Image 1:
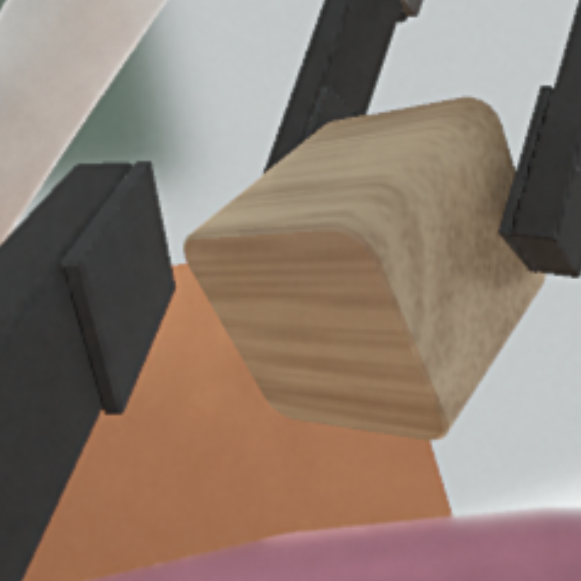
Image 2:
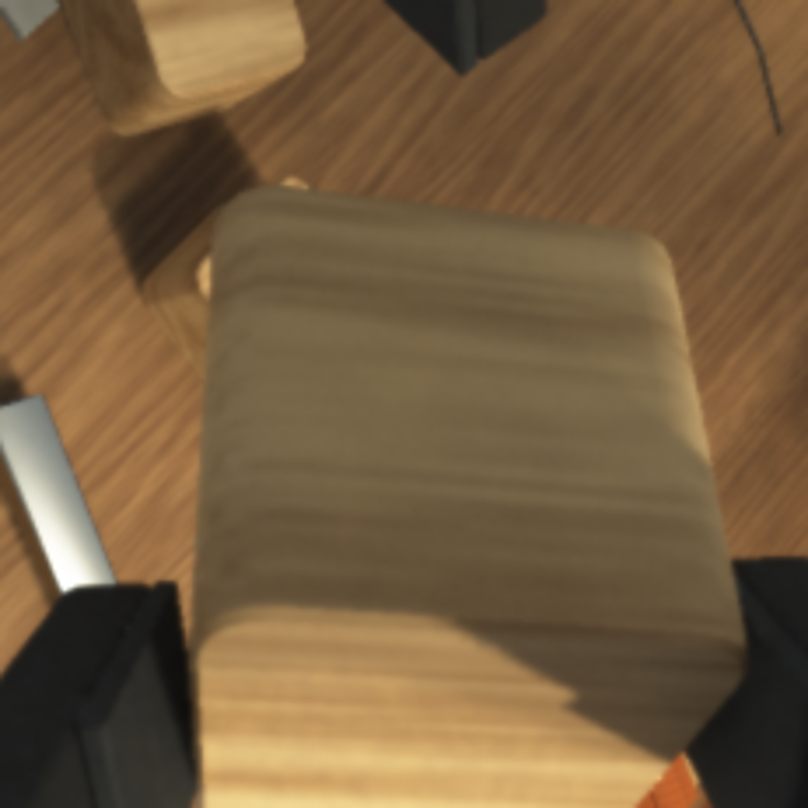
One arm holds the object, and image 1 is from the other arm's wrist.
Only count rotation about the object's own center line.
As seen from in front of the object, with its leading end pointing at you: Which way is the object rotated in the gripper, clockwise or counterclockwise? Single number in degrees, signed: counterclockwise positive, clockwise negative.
10.0

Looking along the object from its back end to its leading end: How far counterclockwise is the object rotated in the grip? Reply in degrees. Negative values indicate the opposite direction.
-10.0

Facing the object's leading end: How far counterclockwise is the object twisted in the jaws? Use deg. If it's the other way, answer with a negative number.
10.0

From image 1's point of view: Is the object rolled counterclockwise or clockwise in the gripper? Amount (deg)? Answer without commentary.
Counterclockwise, 10.0 degrees
